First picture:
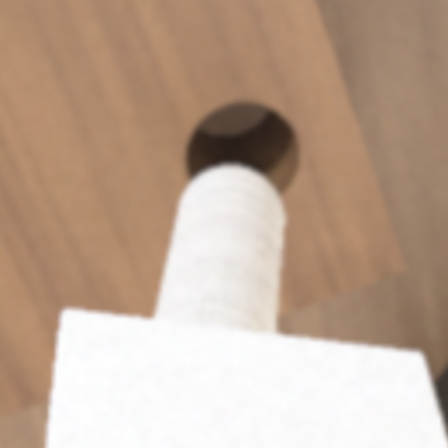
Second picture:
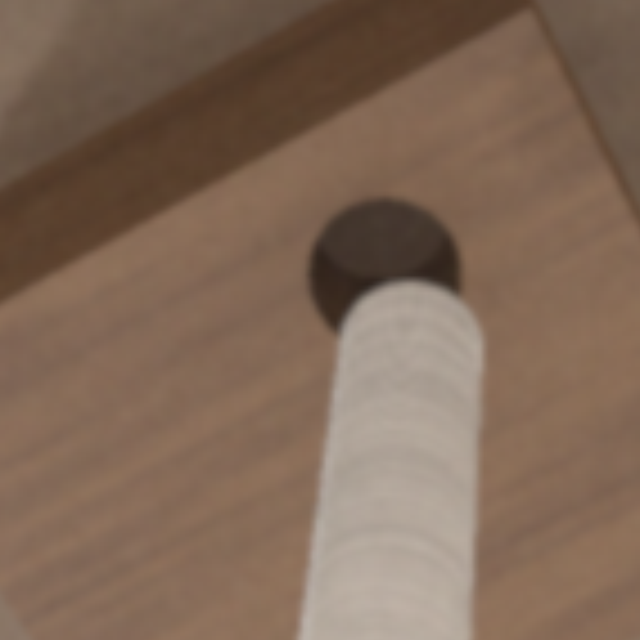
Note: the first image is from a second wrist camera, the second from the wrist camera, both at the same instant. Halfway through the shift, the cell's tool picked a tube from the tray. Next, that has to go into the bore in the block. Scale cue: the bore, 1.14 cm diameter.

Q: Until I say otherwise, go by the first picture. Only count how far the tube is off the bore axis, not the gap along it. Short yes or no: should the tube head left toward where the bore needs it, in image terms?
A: No
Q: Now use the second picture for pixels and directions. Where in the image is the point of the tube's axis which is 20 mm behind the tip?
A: (398, 490)
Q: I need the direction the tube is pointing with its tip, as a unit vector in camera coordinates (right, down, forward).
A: [0.02, -0.64, 0.77]
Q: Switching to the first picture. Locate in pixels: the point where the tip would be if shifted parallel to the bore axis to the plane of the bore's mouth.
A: (220, 170)
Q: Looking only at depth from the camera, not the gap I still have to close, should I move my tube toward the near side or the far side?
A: Toward the near side.
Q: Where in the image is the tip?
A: (231, 217)
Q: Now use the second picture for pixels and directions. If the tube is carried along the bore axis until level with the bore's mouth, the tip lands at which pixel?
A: (407, 302)
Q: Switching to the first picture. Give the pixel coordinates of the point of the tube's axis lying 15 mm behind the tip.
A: (222, 275)
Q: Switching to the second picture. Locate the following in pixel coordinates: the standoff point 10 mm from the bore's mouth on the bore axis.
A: (388, 315)
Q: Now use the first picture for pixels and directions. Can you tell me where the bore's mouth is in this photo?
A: (242, 157)
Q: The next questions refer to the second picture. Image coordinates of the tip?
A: (411, 347)
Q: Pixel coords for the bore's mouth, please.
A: (385, 275)
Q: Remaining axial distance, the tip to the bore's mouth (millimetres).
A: 11.0 mm
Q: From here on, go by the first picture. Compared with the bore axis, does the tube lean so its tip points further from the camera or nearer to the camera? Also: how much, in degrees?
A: 7 degrees further
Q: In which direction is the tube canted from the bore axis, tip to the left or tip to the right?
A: right
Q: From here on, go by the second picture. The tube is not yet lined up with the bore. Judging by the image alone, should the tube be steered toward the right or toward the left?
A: Toward the left
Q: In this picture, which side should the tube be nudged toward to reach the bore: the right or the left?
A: It should be nudged toward the left.
